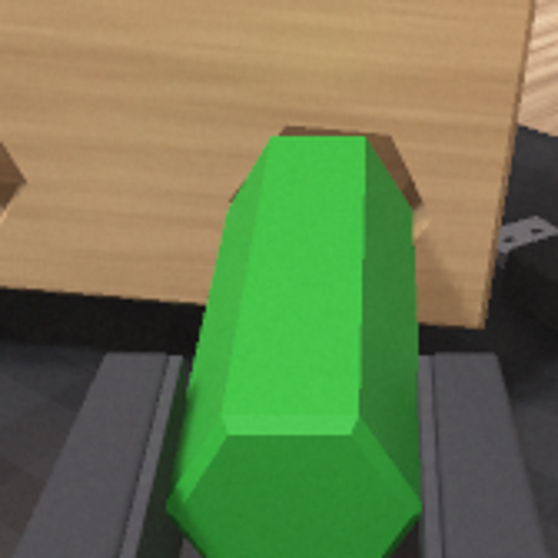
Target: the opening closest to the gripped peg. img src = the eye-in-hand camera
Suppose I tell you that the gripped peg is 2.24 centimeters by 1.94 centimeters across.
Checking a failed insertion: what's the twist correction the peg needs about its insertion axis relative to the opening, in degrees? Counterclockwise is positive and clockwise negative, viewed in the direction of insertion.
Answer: -6°

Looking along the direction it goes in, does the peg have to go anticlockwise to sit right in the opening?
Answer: No

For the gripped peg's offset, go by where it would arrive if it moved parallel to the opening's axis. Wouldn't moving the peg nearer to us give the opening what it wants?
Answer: No

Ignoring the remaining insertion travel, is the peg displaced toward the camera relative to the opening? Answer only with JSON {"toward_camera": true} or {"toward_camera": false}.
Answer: {"toward_camera": true}

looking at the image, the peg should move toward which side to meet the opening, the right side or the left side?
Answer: the right side

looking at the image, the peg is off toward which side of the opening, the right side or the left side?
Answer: the left side
